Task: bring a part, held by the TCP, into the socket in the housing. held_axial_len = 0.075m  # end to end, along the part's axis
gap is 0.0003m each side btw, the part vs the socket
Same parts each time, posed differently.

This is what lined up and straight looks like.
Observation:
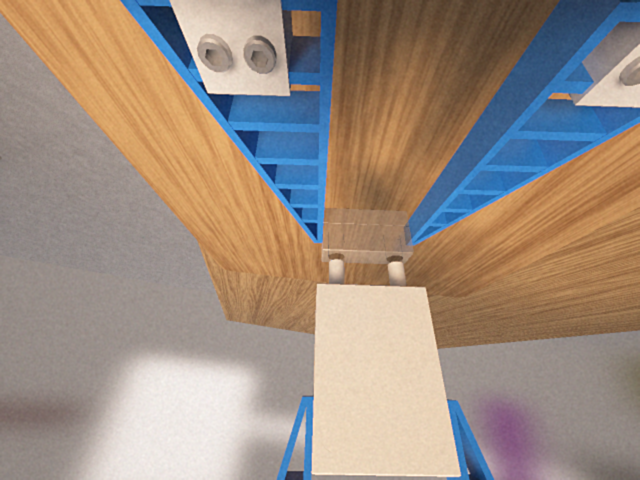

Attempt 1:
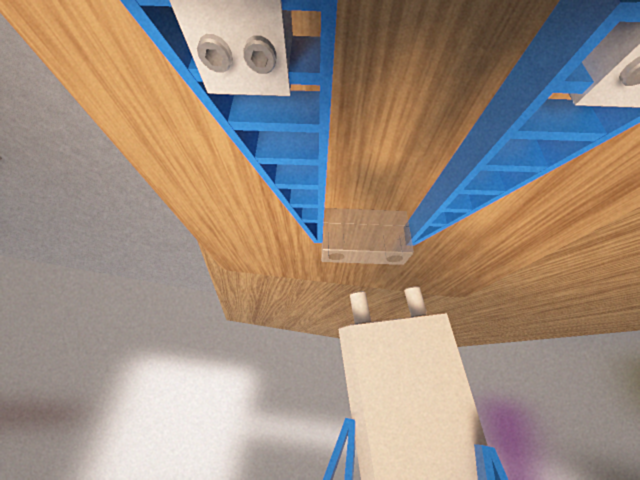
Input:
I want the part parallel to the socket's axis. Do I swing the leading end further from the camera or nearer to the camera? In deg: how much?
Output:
9° further
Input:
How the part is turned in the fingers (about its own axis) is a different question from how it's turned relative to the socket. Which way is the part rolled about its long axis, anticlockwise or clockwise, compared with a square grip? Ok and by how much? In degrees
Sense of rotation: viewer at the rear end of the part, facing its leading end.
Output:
26° clockwise
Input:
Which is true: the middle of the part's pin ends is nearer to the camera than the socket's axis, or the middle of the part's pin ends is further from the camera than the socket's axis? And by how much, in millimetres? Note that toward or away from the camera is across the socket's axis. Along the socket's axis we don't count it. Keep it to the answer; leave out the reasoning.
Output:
6 mm further
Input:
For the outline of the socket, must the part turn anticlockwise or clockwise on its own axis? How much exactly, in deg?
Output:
11° anticlockwise
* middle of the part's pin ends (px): (385, 290)
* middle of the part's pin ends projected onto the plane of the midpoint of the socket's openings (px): (382, 261)

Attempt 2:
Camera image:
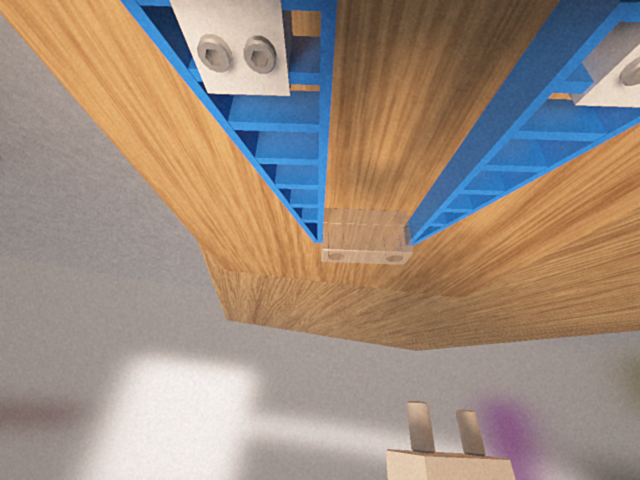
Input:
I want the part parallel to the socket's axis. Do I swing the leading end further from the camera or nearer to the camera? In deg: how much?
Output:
8° nearer
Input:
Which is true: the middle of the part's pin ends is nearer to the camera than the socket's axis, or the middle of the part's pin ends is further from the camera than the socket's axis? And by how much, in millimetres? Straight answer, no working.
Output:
8 mm further
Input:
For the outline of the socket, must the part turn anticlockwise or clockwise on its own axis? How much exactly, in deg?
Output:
31° anticlockwise
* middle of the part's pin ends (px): (442, 406)
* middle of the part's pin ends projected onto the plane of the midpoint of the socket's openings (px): (416, 259)

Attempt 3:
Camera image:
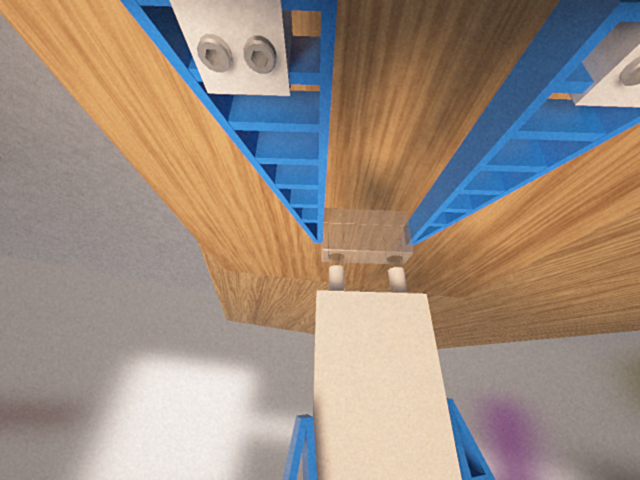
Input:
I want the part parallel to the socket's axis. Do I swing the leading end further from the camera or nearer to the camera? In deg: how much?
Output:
0°
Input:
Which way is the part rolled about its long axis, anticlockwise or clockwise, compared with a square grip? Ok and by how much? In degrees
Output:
11° anticlockwise
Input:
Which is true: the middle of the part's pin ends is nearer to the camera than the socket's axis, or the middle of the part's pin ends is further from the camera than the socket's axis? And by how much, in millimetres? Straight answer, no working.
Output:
0 mm
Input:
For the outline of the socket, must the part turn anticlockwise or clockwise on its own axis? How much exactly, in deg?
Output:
0°
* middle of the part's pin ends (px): (366, 268)
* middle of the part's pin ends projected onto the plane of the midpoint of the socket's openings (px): (365, 258)
